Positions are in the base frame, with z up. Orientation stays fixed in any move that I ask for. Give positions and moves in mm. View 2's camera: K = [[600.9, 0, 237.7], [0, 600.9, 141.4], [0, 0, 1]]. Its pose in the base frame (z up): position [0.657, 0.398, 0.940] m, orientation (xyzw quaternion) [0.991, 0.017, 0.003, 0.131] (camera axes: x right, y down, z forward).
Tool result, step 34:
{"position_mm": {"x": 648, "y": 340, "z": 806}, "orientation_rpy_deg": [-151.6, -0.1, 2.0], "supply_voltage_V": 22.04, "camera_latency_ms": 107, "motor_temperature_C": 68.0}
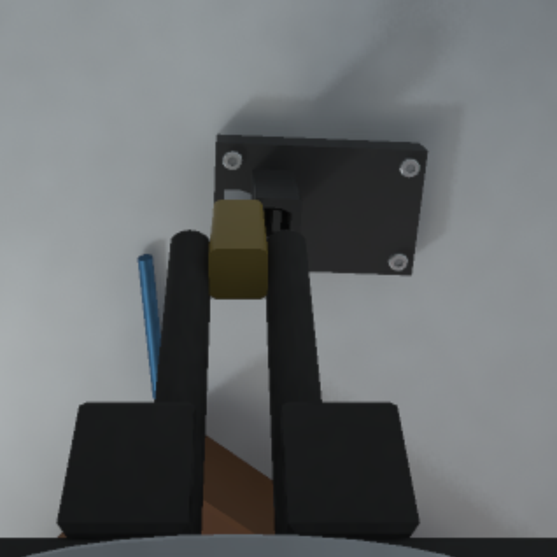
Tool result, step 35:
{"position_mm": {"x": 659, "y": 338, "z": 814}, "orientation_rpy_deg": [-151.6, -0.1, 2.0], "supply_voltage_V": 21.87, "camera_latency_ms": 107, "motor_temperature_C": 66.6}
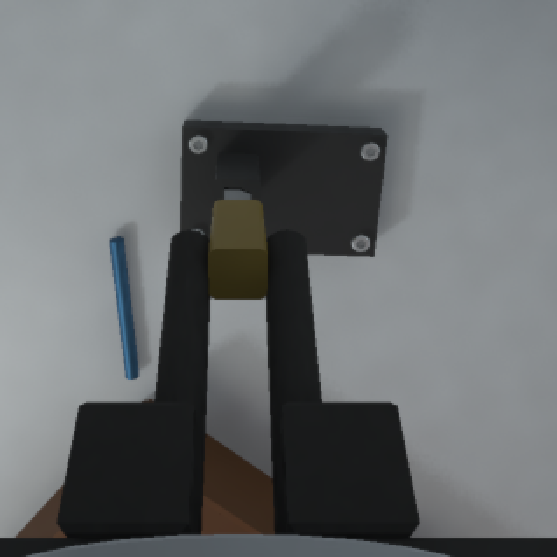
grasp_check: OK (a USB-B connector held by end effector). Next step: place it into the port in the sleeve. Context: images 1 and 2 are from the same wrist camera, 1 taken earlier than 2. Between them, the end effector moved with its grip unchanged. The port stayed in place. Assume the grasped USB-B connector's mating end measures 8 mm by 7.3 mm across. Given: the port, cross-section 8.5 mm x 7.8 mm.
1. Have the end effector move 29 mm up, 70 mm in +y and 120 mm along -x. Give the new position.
{"x": 539, "y": 408, "z": 843}

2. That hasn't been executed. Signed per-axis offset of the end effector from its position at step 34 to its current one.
{"x": 11, "y": -2, "z": 8}
